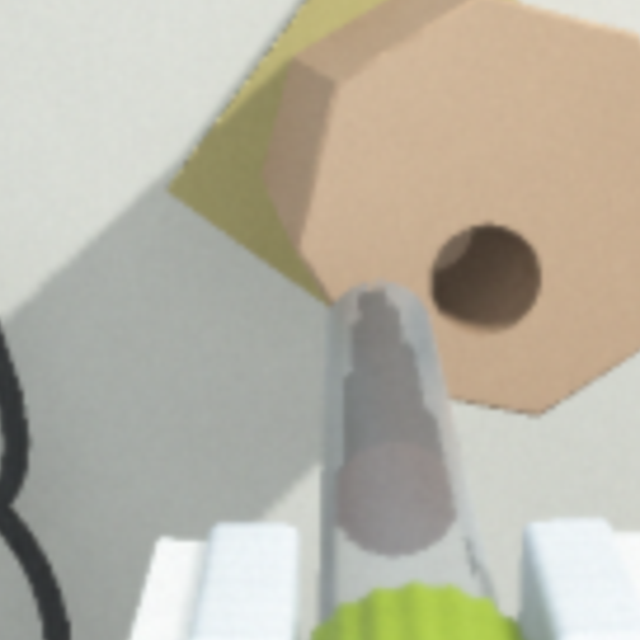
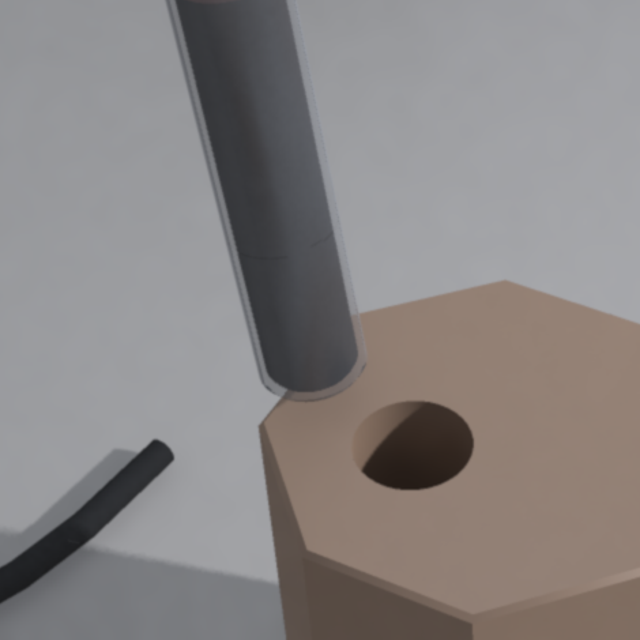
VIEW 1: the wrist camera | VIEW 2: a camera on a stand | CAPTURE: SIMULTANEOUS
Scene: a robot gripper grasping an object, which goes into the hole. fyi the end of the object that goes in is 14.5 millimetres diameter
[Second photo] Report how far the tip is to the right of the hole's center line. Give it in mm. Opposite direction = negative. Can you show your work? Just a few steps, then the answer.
Tip at (314, 368), hole at (412, 444)
Gap along the axis ≈ 4.0 mm
Pushed straight in, it lands at (316, 389)
Its miss has a component of 92.0 px to the left
Scale that way ≈ 7.58 px/mm
Offset = 92.0 / 7.58 = 12.1 mm
Final answer: -12.1
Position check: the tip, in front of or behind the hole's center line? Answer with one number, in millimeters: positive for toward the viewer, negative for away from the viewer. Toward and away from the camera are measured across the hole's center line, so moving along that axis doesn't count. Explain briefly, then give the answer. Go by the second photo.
The second photo: tip at (314, 368), hole at (412, 444)
The first photo: tip at (377, 330), hole at (485, 280)
Let g be the gap along the axis, d the offset away from the second photo's camera, and s the offset to the right in the second photo
s ≈ -12.1 mm
In the second photo it looks 10.8 mm out along the axis: 0.68 g + 0.73 d + 0.03 s = 10.8
In the first photo it looks -6.0 mm out along the axis: 0.29 g - 0.92 d - 0.28 s = -6.0
Solving: g = 4.1 mm, d = 11.5 mm
Final answer: -11.5
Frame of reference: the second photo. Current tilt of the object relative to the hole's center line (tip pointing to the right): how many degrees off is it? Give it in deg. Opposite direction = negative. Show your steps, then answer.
Tip at (314, 368)
50 mm back along its center line: (242, 48)
If it were straight, that would be at (283, 60)
The difference has a component of 41.2 px to the left
At about 8.72 px/mm, that's 41.2 / 8.72 = 4.7 mm
Its rear end leans asin(4.7 / 50) = 5° that way, so its tip points to the right
Final answer: 5
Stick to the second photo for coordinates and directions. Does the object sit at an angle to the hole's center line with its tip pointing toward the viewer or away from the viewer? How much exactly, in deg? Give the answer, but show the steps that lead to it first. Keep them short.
If it were straight, the object would be seen about 46° from end-on
It's seen about 50° from end-on
Its rear end leans 50 - 46 = 4° away from the viewer, so its tip points toward the viewer
Final answer: toward, 4°
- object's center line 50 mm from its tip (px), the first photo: (392, 464)
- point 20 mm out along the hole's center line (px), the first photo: (518, 310)
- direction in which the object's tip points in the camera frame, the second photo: [0.08, 0.78, 0.62]
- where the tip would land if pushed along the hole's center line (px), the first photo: (373, 323)
